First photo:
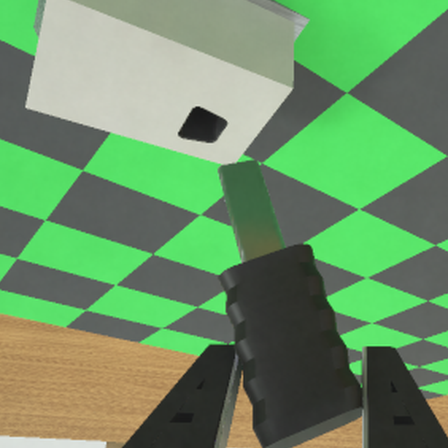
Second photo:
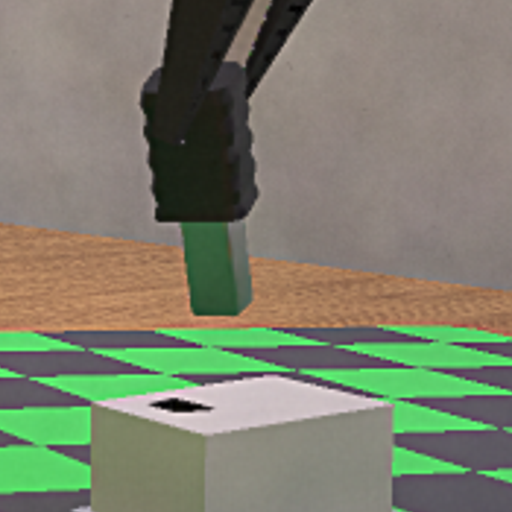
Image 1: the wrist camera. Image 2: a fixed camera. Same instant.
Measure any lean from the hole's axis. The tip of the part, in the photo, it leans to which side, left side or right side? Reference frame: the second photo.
right
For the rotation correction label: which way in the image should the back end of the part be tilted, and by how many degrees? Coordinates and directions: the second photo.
Right, 7°
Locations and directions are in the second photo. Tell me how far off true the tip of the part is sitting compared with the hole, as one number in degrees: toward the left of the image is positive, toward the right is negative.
-7°
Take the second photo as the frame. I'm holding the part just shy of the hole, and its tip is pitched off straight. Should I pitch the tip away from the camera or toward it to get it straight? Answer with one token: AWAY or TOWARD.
TOWARD
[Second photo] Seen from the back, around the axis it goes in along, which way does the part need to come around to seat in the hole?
Clockwise
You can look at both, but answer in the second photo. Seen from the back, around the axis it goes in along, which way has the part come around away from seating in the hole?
Counterclockwise
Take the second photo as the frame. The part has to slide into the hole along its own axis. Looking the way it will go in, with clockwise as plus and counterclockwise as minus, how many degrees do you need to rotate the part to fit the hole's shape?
+35°
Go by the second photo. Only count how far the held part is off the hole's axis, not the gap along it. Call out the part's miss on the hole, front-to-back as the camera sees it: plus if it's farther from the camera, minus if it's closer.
-14.3 mm
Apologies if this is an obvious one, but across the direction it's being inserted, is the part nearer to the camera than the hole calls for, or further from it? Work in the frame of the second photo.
nearer
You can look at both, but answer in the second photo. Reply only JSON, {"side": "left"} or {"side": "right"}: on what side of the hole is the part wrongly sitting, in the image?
{"side": "right"}
